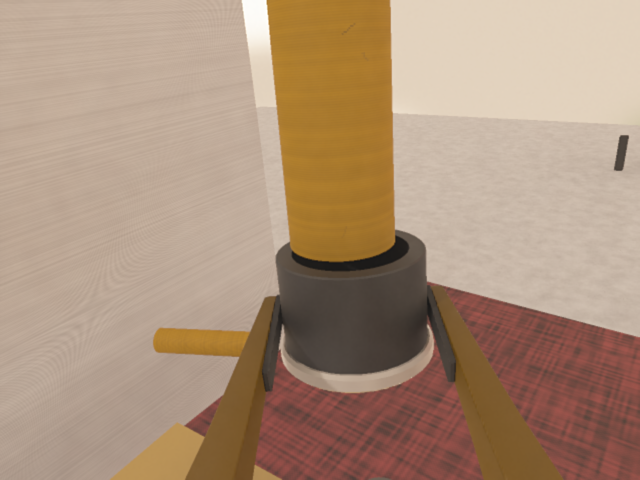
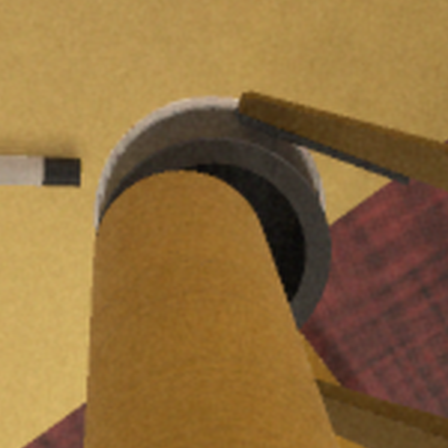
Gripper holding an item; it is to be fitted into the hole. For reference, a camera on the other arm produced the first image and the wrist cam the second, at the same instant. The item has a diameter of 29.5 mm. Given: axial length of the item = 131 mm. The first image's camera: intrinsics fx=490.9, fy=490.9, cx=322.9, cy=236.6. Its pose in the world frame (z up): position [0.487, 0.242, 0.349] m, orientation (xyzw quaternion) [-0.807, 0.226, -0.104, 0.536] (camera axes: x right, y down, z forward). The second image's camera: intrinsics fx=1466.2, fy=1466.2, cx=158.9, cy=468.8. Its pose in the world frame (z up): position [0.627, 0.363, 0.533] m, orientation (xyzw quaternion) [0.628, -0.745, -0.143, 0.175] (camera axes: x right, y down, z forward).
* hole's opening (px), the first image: (349, 248)
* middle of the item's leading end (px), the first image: (342, 240)
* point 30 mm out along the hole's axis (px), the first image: (342, 137)
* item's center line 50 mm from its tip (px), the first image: (331, 51)
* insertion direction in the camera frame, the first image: [0.08, 0.95, 0.31]
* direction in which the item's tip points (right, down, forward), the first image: [0.07, 0.93, 0.35]
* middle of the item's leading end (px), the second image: (179, 256)
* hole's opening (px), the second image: (212, 256)
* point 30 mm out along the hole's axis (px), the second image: (216, 310)
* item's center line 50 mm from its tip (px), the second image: (194, 355)
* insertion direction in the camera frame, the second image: [0.01, -0.41, 0.91]
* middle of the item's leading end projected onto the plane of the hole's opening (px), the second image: (179, 255)
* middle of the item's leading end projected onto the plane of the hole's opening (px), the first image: (342, 242)
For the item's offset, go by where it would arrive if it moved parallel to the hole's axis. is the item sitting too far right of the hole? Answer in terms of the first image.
no
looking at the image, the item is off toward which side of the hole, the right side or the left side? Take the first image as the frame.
the left side
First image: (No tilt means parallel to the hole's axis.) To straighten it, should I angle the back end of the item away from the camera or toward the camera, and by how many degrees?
Away from the camera, 2 degrees
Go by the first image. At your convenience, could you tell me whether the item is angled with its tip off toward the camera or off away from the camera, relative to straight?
Away
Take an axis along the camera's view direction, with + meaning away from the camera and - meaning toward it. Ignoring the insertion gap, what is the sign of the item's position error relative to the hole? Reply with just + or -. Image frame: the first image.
+
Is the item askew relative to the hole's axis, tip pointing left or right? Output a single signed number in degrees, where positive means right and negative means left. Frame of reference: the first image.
-1
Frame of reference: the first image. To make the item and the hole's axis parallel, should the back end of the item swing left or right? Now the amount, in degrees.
left, 1°
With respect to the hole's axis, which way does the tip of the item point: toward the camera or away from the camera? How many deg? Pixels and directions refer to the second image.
0°
